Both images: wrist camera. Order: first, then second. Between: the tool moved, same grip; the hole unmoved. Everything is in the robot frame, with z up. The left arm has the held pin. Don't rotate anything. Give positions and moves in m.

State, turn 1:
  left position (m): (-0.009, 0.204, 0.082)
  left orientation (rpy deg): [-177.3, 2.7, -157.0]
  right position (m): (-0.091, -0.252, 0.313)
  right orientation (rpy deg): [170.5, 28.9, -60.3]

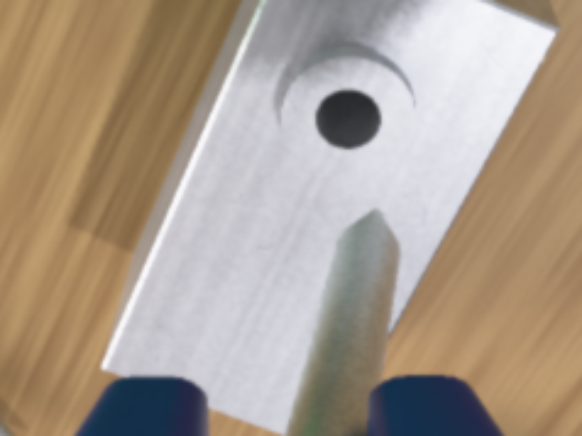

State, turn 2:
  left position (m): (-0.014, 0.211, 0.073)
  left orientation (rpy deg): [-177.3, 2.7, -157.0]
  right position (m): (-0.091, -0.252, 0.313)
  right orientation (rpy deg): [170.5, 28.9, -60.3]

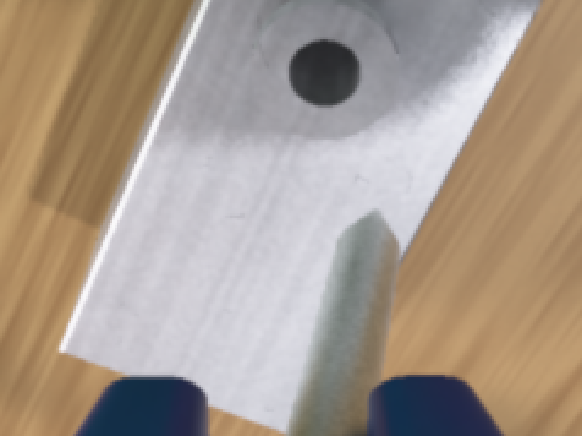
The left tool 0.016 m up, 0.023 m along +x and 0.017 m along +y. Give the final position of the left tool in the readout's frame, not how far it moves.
(0.009, 0.228, 0.089)
